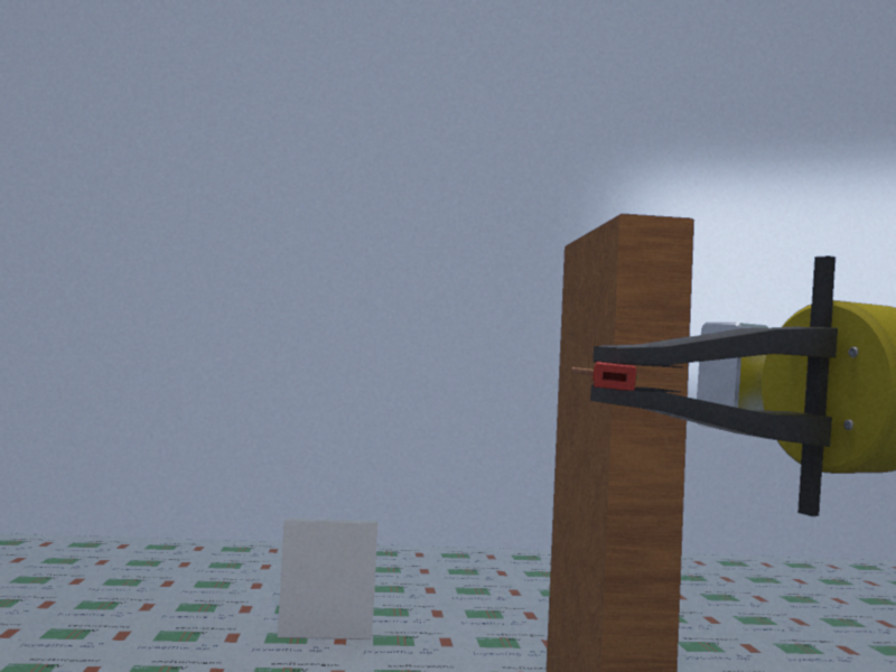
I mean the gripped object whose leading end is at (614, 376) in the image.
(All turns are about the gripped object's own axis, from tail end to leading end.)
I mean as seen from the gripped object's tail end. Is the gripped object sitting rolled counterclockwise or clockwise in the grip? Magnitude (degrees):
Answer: counterclockwise, 2 degrees
